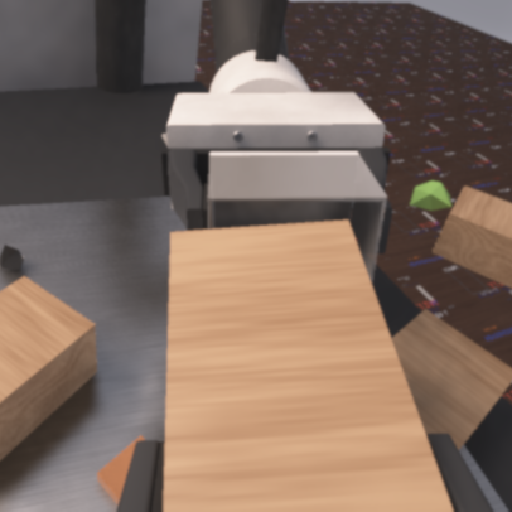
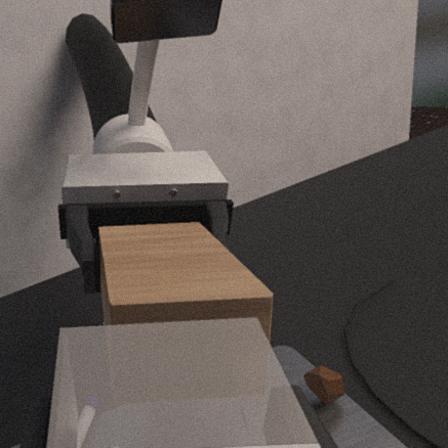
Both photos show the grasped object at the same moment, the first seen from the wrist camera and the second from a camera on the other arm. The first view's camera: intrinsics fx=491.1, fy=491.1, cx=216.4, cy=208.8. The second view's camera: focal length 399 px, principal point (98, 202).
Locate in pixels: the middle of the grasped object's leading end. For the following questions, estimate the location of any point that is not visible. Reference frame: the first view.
(258, 266)
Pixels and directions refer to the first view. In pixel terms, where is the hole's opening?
(293, 253)
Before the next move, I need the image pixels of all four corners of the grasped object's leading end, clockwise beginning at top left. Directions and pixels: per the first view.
(173, 231), (344, 220), (331, 296), (184, 306)
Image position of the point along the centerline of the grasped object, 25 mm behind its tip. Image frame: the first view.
(268, 330)
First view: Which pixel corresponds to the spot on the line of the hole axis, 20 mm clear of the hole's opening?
(301, 288)
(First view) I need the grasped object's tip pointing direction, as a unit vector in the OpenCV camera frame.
[-0.05, -0.67, 0.74]
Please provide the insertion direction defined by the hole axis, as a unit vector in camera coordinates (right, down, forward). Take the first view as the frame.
[0.01, -0.47, 0.88]
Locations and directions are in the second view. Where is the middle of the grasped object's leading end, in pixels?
(191, 351)
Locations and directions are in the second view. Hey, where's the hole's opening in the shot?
(157, 371)
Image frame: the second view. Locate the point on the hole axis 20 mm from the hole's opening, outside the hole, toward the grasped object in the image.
(150, 325)
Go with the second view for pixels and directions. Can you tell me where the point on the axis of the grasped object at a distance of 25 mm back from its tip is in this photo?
(174, 314)
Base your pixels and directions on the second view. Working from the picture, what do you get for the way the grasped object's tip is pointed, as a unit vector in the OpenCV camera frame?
[0.04, 0.23, -0.97]
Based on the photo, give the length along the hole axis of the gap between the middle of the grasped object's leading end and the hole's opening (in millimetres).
7.4
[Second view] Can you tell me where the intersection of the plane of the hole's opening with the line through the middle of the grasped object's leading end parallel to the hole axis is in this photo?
(196, 370)
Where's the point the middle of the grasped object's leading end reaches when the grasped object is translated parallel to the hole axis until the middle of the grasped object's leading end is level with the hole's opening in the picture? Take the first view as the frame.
(257, 254)
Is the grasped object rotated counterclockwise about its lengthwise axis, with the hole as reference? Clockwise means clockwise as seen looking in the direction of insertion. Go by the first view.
Yes
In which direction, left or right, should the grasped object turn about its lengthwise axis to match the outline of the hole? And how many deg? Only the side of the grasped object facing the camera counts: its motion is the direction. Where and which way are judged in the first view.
2° right
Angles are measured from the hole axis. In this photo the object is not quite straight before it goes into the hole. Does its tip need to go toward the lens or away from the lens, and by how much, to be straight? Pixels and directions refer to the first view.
Away from the lens, 15°
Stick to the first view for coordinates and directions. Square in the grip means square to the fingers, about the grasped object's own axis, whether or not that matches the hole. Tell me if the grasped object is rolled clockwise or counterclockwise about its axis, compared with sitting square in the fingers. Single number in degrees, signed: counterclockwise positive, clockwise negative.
0
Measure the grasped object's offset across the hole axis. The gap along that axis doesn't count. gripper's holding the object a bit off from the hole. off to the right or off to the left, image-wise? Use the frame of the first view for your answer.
to the left
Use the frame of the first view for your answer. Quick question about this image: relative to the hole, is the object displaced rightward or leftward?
It's displaced leftward.
